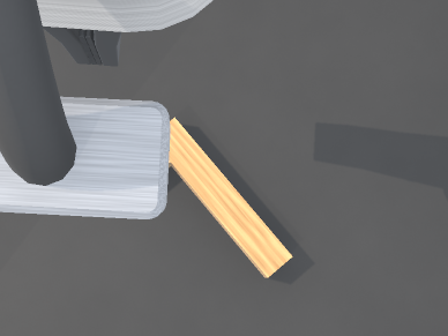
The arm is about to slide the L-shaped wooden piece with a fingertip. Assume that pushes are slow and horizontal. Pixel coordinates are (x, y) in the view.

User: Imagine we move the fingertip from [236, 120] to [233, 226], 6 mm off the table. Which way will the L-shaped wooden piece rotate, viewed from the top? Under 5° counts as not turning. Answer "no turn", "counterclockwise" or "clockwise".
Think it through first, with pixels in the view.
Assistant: In the view, it goes mostly down.
The center of mass is at [196, 190].
The push's line passes right of the center of mass.
Pushing down, right of the center of mass, turns it clockwise.
Answer: clockwise
